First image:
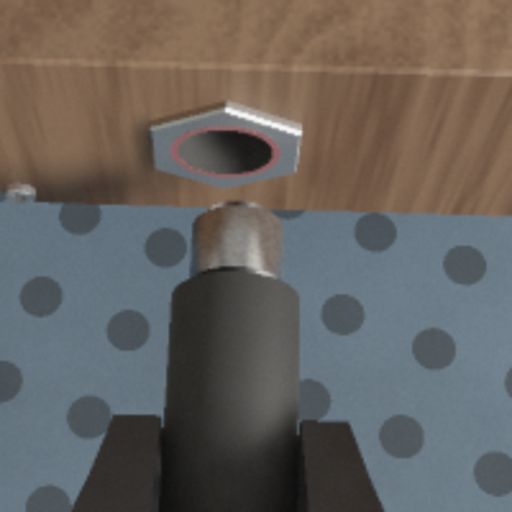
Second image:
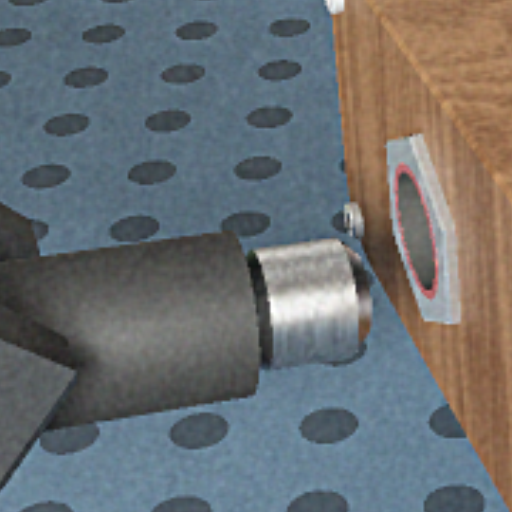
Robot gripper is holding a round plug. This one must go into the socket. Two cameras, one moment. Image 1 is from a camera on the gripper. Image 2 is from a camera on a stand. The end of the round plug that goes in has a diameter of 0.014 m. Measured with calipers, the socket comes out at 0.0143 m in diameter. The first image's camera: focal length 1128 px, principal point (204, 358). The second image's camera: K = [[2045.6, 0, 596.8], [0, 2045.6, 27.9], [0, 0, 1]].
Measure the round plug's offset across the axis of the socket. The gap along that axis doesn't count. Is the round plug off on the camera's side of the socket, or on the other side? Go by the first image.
the other side

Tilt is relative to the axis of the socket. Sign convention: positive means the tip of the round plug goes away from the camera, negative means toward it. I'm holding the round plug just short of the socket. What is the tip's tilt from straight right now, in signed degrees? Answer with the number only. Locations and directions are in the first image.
5

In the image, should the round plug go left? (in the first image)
Yes
